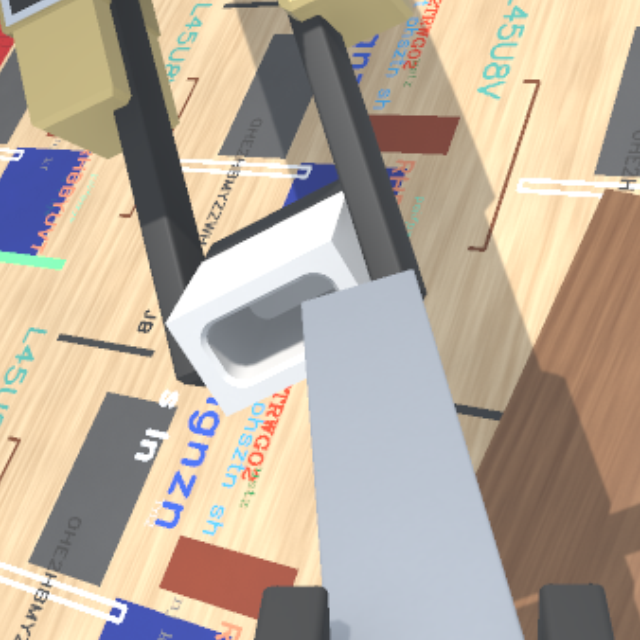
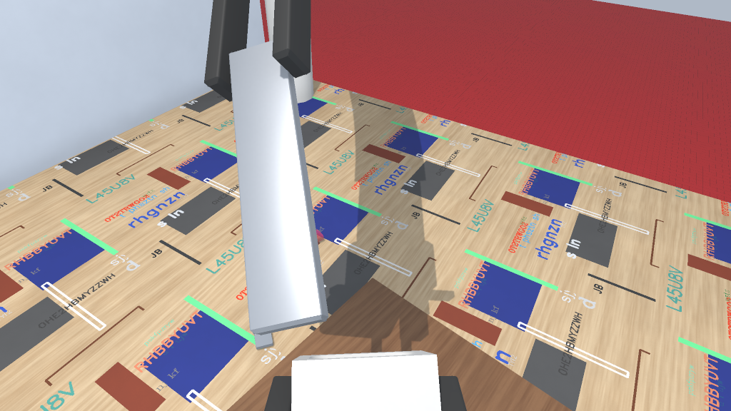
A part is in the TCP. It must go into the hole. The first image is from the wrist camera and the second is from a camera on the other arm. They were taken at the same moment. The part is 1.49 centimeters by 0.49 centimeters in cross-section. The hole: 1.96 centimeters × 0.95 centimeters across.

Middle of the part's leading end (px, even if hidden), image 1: [361, 299]
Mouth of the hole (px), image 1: [277, 330]
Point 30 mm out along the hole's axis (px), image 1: [232, 452]
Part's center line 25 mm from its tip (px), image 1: [381, 403]
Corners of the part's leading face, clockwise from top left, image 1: [304, 301], [410, 270], [418, 296], [313, 328]
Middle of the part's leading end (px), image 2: [290, 327]
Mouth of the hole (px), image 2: [363, 355]
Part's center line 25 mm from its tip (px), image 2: [277, 211]
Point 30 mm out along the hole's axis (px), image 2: [358, 209]
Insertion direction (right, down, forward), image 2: [0.04, 0.96, -0.28]
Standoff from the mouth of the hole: 5.8 mm
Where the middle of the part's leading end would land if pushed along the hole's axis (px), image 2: [289, 358]
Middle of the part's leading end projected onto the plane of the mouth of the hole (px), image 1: [365, 281]
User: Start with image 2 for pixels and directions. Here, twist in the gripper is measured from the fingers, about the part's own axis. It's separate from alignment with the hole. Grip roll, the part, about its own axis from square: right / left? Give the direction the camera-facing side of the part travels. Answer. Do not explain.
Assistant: Right
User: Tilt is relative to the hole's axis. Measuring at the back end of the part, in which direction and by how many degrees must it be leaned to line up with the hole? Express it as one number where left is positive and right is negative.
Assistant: -8°
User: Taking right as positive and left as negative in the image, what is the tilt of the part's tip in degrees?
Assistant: 8°
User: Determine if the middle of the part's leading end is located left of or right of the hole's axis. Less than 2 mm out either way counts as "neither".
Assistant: Left
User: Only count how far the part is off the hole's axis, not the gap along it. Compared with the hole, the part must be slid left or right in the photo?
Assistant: Right
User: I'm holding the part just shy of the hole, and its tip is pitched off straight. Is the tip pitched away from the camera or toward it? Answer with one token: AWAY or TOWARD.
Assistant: TOWARD
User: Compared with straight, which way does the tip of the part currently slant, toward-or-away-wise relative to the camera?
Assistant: Toward the camera
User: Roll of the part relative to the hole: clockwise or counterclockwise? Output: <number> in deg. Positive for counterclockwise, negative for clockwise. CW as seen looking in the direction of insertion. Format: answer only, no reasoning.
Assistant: -14
